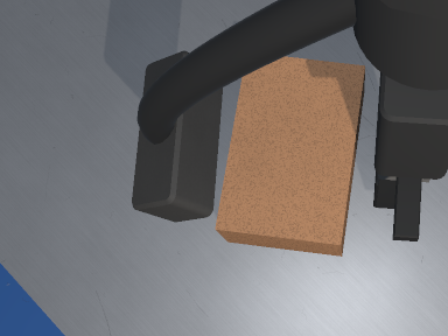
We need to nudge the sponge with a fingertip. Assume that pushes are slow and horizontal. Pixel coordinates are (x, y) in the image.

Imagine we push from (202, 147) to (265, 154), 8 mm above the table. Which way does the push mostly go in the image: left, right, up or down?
right

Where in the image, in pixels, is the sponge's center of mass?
(295, 155)

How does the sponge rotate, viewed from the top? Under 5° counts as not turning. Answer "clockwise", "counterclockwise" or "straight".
straight
